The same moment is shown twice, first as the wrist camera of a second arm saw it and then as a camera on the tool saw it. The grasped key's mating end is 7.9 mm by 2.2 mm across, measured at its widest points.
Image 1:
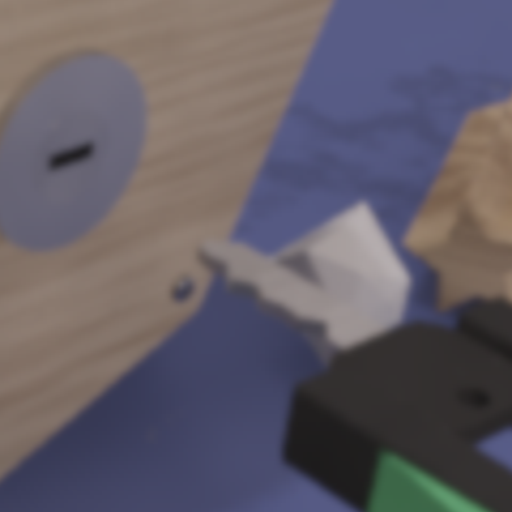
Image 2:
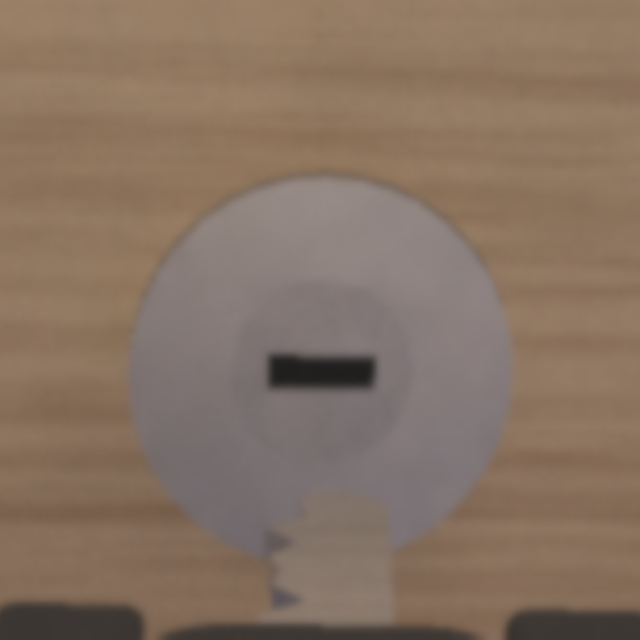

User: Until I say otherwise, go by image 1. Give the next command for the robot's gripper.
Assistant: Tilt the grasped key's back end 2° further from the camera, pivoting on its tip. Shift the grasped key 1.7 mm toward the top of the picture and 1.1 mm nearer to the camera. Then push it straight in.
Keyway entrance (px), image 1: (71, 156)
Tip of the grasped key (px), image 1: (204, 249)
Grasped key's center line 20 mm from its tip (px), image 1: (313, 314)
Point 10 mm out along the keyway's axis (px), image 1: (118, 184)
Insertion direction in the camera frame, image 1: [-0.61, -0.52, 0.59]
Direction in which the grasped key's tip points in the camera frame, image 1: [-0.59, -0.52, 0.62]
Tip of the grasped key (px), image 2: (328, 507)
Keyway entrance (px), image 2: (321, 371)
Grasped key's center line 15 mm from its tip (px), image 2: (326, 576)
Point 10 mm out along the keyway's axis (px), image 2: (324, 407)
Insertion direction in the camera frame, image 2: [-0.07, 0.02, 1.00]
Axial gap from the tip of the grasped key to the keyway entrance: 27.2 mm
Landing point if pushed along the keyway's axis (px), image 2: (319, 398)
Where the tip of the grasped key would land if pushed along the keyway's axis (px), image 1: (69, 169)

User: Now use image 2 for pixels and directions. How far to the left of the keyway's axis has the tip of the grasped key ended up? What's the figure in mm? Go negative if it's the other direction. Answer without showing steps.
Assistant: 0.2
